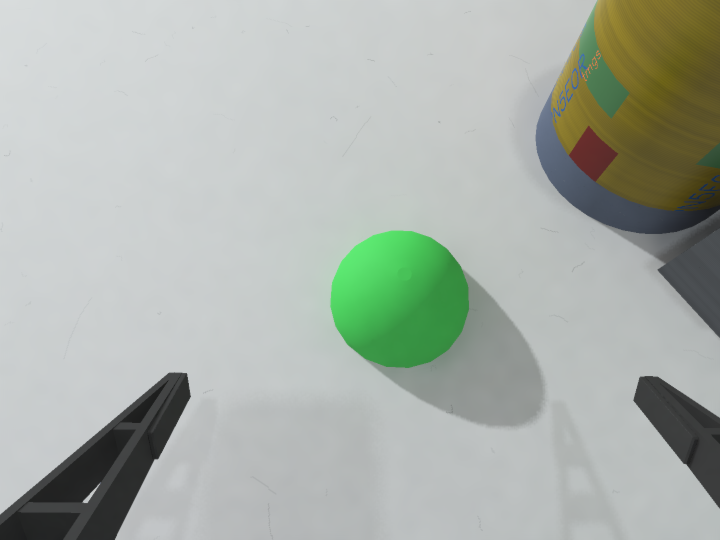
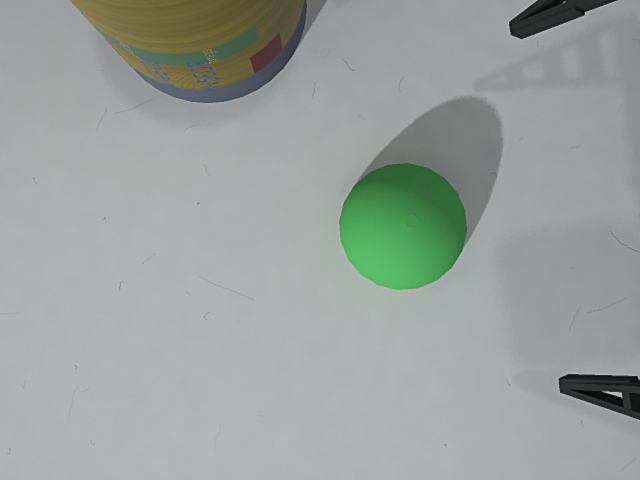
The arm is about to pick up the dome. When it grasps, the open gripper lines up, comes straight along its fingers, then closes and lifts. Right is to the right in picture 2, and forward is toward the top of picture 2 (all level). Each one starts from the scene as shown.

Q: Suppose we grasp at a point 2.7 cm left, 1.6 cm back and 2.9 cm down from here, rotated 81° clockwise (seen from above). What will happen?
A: It slips out as the fingers close.

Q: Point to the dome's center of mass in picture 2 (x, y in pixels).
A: (405, 224)

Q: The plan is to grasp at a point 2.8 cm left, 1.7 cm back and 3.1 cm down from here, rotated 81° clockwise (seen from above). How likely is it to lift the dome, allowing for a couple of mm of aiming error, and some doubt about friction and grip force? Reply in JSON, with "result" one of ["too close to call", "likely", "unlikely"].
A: {"result": "unlikely"}
